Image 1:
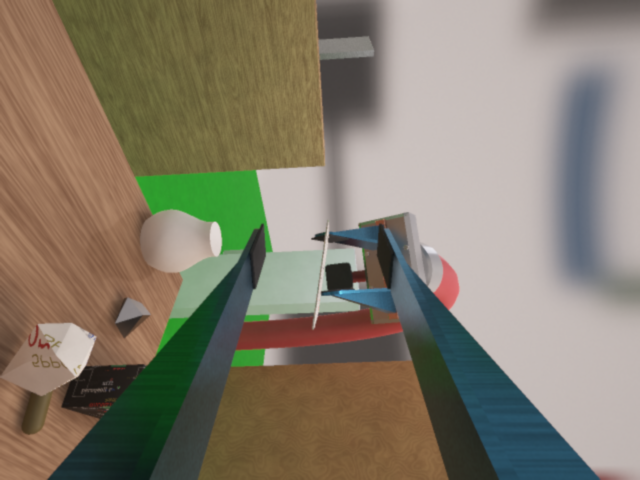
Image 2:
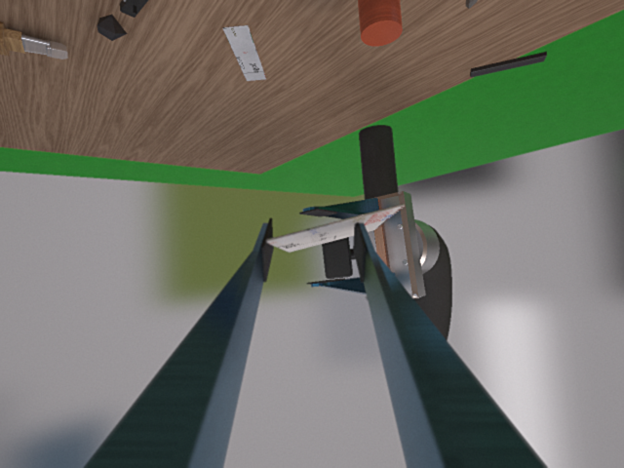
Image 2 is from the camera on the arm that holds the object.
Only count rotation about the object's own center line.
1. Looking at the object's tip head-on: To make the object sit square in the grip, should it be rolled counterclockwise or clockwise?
counterclockwise
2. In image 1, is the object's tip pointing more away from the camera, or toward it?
toward
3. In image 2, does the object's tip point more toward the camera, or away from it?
away
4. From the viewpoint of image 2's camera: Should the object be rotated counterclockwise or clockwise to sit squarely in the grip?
clockwise
